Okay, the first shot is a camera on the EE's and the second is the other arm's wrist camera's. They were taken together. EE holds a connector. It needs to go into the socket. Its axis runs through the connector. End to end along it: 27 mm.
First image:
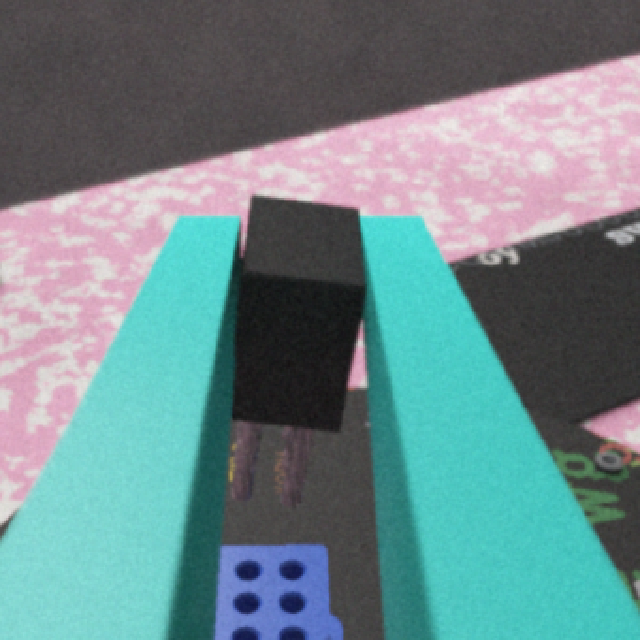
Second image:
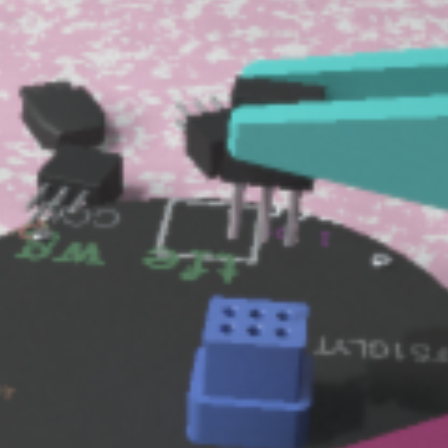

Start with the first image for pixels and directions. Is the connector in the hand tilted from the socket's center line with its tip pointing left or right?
left
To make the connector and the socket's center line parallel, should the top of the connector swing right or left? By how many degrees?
left, 8°
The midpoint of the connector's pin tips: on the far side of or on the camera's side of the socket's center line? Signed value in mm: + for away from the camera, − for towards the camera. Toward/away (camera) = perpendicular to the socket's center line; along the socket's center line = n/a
0.0
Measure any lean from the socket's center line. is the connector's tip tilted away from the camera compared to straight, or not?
yes
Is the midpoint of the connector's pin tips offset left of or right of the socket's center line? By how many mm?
left, 0.1 mm
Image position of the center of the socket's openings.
x=270, y=602
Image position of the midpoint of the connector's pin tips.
x=267, y=464
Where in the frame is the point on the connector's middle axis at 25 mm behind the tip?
x=302, y=259
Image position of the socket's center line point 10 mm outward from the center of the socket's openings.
x=269, y=531
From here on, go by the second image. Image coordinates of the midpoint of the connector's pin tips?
x=262, y=234
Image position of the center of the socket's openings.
x=256, y=321
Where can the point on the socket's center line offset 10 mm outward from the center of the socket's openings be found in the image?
x=259, y=275
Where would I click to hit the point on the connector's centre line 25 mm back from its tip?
x=277, y=102
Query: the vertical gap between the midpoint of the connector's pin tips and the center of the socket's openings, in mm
18.7 mm
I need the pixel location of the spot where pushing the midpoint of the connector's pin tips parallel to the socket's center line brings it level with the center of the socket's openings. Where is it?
x=256, y=322
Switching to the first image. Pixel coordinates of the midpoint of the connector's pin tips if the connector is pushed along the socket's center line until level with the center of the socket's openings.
x=269, y=602
